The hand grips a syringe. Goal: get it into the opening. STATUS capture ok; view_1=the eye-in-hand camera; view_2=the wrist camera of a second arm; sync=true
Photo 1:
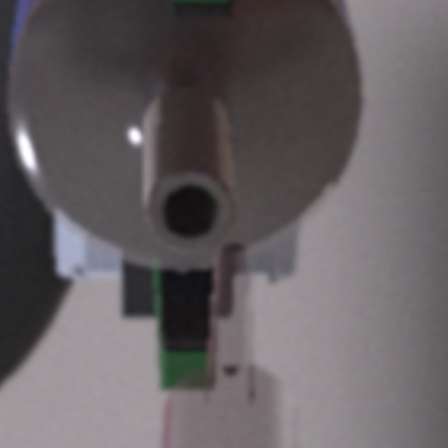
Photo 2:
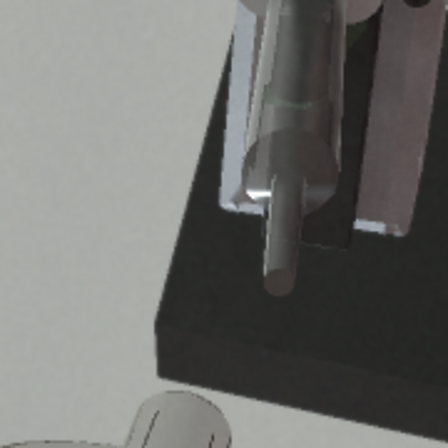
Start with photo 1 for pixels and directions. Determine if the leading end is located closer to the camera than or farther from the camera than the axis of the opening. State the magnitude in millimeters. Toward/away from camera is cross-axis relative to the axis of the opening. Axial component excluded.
closer, 4 mm
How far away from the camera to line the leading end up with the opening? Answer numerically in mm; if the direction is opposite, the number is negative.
4
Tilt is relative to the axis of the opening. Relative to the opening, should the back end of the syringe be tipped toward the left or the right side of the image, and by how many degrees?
Toward the right side, 3.0 degrees
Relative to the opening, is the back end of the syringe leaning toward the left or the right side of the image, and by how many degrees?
Toward the left side, 3.0 degrees
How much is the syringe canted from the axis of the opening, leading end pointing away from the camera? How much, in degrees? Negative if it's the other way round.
-5.8
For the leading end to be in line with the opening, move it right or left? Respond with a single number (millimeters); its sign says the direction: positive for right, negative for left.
-3
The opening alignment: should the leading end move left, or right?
left
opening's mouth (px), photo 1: [190, 211]
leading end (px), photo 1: [233, 257]
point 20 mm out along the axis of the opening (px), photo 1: [194, 303]
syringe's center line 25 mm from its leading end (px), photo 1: [229, 425]
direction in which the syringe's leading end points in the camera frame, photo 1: [0.06, -0.61, 0.79]
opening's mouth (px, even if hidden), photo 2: [182, 430]
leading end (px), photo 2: [279, 282]
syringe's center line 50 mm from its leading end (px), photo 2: [299, 79]
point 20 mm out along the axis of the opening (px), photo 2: [226, 308]
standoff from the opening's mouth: 21 mm
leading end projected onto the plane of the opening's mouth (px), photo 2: [238, 407]
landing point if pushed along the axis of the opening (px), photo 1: [225, 165]
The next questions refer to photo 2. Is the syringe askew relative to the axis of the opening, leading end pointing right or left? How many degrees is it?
right, 5.4°
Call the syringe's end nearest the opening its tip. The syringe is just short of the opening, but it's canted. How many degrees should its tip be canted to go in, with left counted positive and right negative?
+5.4°
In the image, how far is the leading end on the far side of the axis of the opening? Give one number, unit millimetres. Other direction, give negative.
-4
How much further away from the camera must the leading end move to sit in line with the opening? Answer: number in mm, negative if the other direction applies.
4
